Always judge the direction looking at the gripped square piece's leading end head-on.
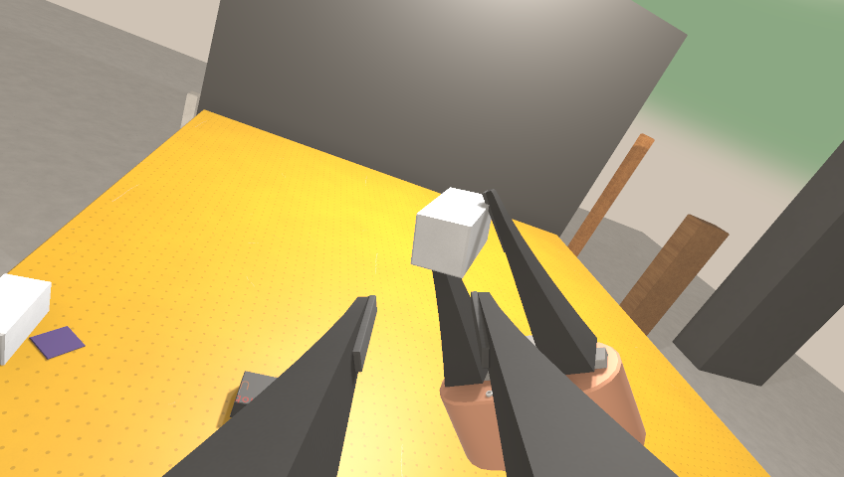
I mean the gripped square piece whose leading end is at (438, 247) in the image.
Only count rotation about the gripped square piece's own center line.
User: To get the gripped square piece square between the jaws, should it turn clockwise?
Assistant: No

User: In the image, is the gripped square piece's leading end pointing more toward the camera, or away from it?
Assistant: Toward

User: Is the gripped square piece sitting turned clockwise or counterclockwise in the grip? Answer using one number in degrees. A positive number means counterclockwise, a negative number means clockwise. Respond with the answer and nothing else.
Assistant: -31
